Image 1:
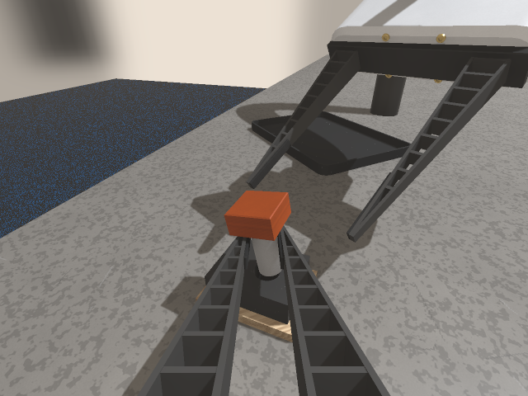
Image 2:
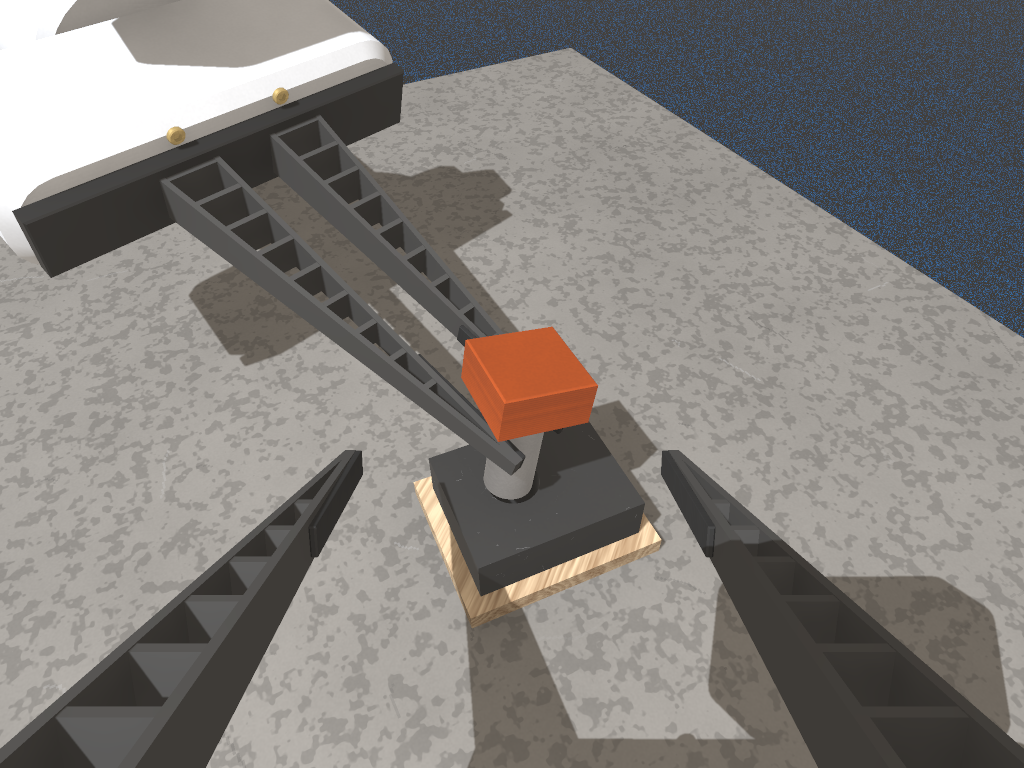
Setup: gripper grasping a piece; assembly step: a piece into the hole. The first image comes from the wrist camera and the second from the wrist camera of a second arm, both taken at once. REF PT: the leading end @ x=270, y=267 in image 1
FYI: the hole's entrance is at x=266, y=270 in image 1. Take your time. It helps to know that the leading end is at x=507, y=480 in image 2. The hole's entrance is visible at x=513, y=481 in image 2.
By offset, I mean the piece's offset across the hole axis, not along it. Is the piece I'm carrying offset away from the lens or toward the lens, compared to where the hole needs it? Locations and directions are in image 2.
It's offset toward the lens.
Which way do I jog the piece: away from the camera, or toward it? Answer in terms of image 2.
away
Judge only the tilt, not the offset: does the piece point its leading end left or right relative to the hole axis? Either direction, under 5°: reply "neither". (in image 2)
left
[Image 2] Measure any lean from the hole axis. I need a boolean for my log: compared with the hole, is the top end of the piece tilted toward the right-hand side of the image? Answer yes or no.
yes
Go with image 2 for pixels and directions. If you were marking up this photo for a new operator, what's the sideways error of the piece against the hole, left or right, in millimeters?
Left, 1.5 mm
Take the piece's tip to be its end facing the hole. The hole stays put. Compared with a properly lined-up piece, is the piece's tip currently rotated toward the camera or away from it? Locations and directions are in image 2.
The tip is rotated 6° toward the camera.
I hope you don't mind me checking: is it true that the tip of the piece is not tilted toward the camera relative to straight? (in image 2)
No
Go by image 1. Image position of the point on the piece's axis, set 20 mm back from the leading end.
x=264, y=239
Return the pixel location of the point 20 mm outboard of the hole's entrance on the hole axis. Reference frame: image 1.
x=267, y=243
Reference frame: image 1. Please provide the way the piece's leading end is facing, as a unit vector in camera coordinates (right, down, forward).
[0.17, 0.86, 0.47]
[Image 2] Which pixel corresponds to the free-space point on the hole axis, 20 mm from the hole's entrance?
x=512, y=435
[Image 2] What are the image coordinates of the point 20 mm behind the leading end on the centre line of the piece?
x=517, y=428
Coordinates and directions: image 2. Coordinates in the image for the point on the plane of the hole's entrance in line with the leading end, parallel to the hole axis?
x=508, y=486
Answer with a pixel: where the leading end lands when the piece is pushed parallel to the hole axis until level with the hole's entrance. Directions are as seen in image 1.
x=270, y=270
